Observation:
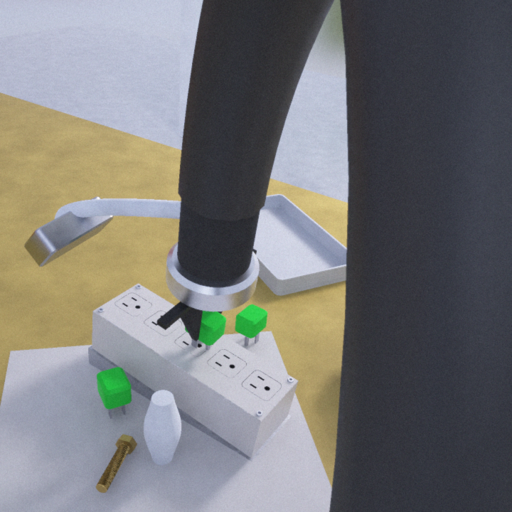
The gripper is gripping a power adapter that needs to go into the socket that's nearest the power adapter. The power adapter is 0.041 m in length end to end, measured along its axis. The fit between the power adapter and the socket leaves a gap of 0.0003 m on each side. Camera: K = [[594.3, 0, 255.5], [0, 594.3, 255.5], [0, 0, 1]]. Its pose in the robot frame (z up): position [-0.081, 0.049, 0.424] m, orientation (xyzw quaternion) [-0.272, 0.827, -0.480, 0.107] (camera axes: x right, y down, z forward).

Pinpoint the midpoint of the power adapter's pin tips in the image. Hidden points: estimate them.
(202, 345)
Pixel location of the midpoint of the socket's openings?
(194, 342)
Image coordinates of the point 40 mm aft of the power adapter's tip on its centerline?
(206, 316)
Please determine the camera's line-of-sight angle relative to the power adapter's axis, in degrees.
40°
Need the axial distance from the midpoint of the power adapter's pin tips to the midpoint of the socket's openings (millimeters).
0.8 mm
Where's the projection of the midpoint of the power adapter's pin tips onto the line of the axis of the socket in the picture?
(194, 341)
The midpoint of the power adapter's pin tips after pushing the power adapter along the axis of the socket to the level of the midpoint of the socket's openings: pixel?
(202, 345)
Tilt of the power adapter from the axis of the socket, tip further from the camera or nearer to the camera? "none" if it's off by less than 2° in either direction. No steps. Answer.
Further
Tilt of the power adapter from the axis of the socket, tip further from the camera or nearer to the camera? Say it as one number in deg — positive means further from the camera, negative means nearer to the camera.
6
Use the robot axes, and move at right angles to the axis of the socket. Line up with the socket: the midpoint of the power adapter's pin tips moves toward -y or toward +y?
+y
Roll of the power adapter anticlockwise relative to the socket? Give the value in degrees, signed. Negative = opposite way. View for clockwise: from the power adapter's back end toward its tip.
0
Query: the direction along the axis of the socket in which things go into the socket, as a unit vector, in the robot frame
[0.10, 0.00, -0.99]
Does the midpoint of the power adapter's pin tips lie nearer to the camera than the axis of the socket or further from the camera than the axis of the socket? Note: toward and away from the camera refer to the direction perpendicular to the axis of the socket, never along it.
Nearer
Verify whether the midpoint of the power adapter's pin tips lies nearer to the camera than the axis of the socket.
Yes
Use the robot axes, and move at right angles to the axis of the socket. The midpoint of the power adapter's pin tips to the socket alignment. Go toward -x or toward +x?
+x
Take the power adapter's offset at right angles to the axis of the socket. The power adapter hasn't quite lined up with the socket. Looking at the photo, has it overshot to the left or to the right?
It has overshot to the right.
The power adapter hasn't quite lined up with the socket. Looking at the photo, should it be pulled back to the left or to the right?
It should be pulled back to the left.
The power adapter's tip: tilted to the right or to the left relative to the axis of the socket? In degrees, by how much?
Right, 1°
